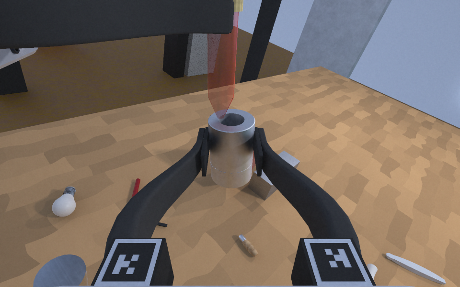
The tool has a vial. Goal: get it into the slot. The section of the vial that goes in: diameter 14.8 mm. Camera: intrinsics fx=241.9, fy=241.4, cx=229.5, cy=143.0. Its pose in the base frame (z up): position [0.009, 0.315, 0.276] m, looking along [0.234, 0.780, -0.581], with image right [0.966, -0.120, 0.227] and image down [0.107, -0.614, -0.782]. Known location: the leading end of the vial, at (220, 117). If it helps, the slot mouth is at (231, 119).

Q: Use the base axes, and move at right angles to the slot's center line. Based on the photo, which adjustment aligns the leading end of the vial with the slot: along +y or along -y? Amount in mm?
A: 1 mm -y
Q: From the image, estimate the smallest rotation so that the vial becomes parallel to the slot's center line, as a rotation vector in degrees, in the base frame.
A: [2, -3, 1]
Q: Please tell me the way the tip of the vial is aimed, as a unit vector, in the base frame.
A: [0.17, -0.09, -0.98]
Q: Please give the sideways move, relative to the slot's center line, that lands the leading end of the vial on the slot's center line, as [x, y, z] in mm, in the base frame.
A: [6.4, -1.2, 1.5]
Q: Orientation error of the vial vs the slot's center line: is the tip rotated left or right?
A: left
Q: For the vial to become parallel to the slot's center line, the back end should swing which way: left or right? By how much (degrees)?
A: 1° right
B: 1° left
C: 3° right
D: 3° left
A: D
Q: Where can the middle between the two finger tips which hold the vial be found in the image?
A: (228, 13)
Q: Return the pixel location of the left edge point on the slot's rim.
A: (218, 119)
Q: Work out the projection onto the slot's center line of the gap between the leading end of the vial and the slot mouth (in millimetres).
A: 1
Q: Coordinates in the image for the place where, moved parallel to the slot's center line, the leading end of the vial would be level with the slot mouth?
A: (220, 119)
